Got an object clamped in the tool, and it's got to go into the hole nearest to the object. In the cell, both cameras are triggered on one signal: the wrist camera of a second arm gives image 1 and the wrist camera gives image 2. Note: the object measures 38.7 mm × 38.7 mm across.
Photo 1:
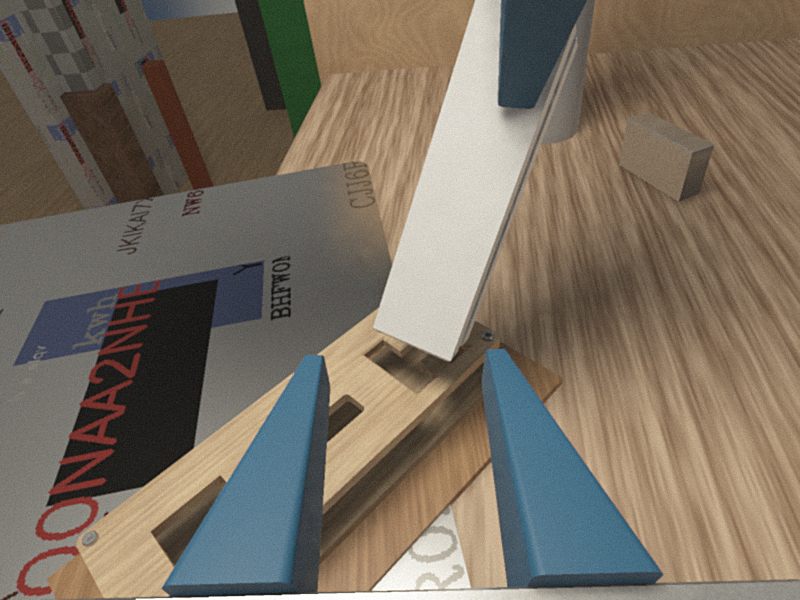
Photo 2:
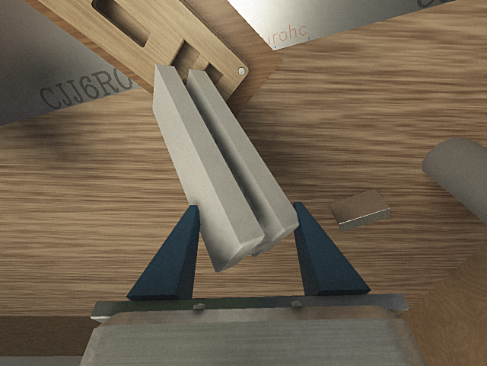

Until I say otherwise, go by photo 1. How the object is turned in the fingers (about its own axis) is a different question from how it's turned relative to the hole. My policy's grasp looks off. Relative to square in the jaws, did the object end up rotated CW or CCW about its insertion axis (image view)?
CW
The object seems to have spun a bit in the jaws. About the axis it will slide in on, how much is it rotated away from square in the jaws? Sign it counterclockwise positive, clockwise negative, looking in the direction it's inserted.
-25°
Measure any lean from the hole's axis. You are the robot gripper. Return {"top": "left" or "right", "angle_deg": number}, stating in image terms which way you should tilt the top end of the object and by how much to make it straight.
{"top": "left", "angle_deg": 25}
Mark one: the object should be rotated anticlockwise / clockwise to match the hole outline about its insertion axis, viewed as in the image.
clockwise
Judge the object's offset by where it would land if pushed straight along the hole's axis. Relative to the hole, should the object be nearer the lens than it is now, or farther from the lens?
Farther
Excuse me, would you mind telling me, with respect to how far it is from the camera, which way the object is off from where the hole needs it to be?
Too near the camera
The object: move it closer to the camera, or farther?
Farther
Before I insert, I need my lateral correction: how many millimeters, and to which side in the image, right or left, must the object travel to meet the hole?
4.1 mm, left
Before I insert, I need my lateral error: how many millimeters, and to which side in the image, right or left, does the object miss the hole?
4.1 mm, right
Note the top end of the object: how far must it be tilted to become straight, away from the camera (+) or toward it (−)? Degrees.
-24°
